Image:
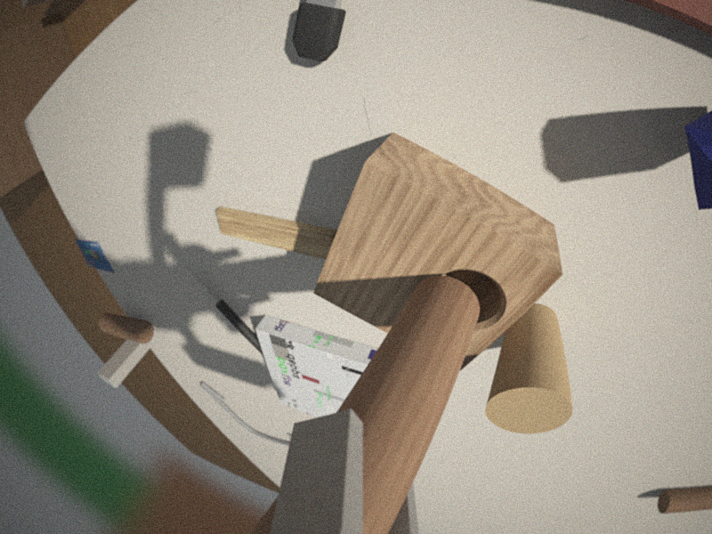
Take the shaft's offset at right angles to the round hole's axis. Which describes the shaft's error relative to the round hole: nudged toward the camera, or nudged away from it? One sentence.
It's nudged away from the camera.

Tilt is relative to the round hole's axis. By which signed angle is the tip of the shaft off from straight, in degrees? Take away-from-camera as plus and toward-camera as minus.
+5°

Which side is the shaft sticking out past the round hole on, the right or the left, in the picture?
left

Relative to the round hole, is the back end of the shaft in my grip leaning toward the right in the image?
No

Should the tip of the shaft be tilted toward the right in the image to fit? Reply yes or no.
no
